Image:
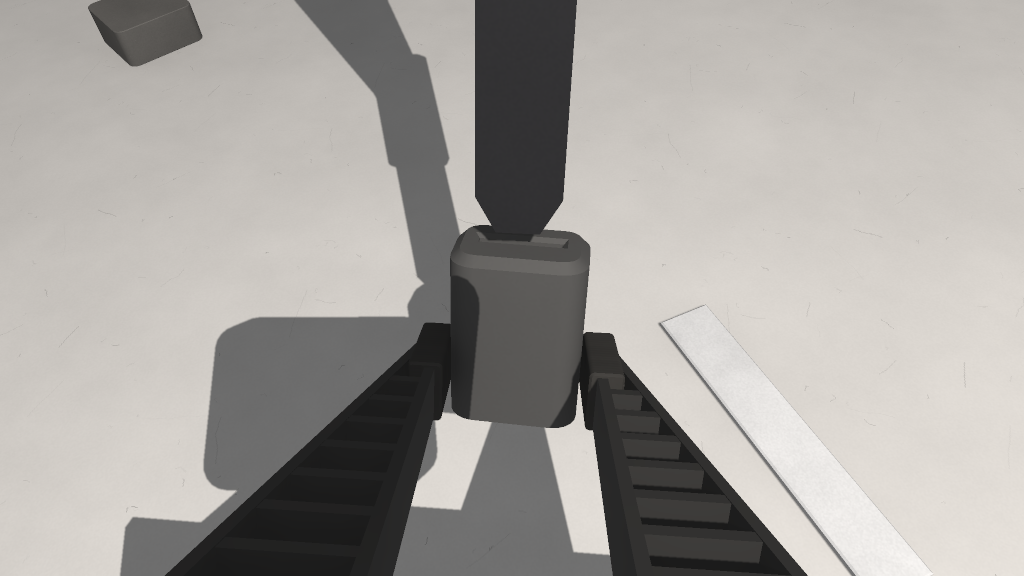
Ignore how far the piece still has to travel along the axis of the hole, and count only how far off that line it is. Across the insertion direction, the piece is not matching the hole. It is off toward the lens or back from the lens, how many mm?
Toward the lens, 5.2 mm.
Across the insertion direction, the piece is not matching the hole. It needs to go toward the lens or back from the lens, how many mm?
Back from the lens, 5.2 mm.
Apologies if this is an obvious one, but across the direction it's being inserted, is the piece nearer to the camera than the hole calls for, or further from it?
nearer
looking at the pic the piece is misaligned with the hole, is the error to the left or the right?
to the left
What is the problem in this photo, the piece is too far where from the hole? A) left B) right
A
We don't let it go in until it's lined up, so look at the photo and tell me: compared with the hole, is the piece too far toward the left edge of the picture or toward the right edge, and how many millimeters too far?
Toward the left edge, 0.7 mm
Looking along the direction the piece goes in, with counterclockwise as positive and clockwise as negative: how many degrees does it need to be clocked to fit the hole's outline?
-4°
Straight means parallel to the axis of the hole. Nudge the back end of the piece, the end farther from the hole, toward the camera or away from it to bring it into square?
Away from it
